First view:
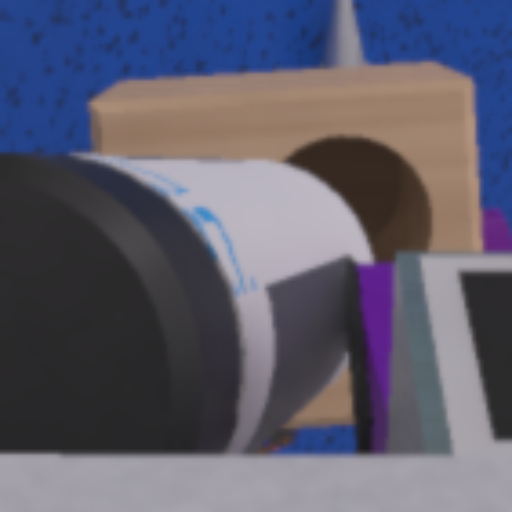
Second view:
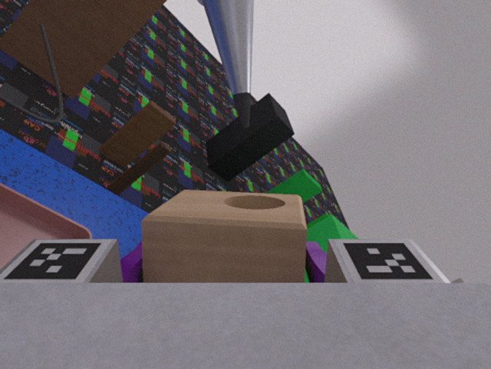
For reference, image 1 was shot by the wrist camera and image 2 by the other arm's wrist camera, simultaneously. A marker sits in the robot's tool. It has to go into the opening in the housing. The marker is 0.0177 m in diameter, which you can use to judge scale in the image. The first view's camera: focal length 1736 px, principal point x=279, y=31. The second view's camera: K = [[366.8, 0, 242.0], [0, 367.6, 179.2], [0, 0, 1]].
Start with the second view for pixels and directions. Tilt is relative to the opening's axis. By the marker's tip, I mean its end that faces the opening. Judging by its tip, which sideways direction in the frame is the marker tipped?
Right

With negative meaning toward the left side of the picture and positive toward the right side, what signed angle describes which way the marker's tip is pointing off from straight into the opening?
+9°

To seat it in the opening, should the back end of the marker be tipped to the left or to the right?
right

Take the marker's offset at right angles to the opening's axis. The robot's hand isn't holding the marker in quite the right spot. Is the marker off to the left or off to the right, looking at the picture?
It's off to the left.

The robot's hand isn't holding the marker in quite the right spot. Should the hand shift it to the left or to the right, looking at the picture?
It should shift it to the right.

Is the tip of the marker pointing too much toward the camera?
Yes

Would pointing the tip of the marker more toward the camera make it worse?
Yes

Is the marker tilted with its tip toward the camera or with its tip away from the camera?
It's tilted 7° with its tip toward the camera.
